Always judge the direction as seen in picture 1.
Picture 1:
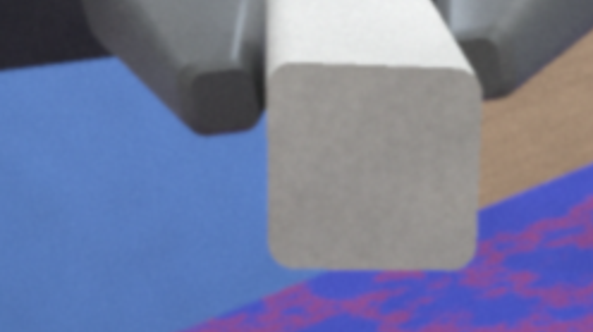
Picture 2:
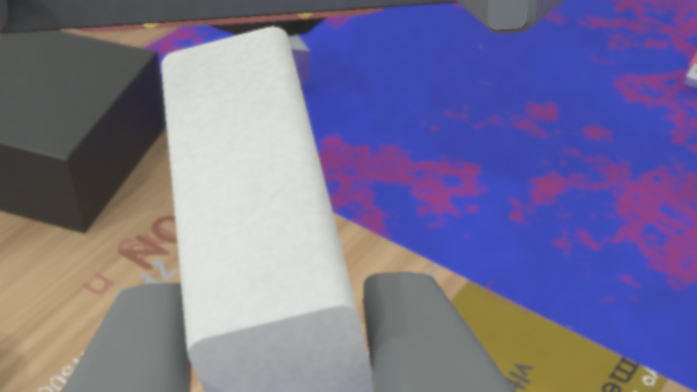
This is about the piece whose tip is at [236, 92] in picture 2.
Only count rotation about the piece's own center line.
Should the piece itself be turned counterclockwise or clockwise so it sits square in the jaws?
Counterclockwise
